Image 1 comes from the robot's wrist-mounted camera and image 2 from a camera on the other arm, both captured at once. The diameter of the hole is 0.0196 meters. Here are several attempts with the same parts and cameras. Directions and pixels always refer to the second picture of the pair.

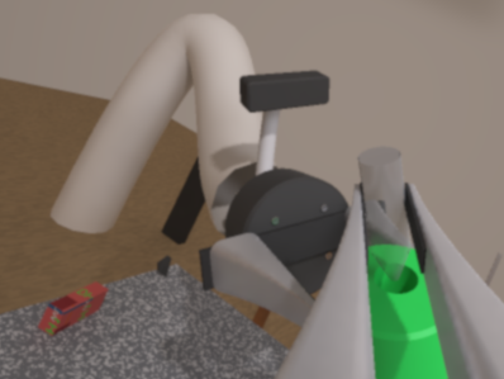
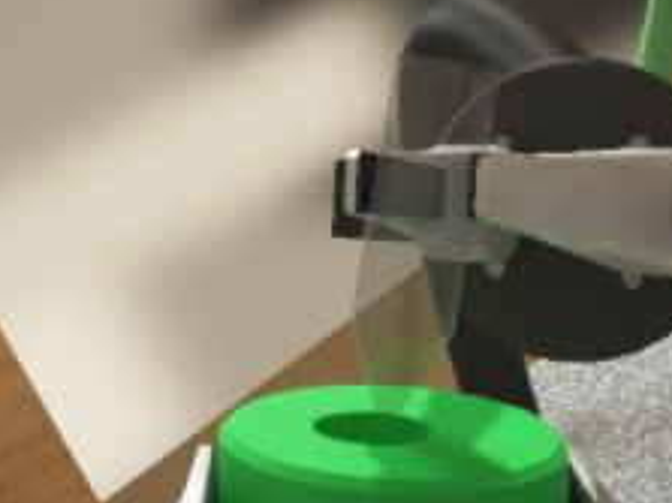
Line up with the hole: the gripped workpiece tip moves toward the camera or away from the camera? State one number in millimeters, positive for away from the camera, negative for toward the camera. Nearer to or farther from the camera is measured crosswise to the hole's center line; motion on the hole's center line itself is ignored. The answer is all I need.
-1.9
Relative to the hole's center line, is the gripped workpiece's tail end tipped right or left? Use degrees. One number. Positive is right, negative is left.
8.5
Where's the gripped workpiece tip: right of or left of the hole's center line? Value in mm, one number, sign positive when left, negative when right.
-2.2
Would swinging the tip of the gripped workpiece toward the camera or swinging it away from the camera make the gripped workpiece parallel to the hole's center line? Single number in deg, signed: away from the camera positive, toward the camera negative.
-1.5
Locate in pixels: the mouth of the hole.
(372, 427)
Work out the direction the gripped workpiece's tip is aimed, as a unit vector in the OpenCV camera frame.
[-0.16, 0.98, 0.09]

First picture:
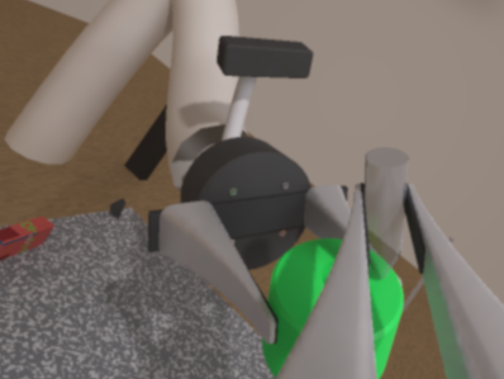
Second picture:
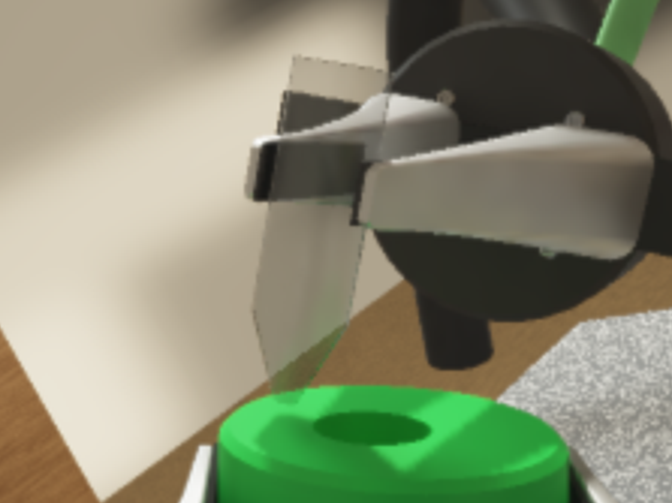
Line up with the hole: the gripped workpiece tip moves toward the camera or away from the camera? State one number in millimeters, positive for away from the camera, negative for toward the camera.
-6.2
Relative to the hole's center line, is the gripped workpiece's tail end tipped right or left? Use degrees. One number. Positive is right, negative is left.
8.8
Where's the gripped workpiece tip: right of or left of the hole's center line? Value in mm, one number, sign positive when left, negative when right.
14.6
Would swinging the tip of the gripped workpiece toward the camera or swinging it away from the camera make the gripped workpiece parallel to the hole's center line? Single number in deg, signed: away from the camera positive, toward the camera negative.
-4.7
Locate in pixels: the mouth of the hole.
(372, 427)
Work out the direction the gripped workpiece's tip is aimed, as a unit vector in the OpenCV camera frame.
[-0.17, 0.98, 0.14]
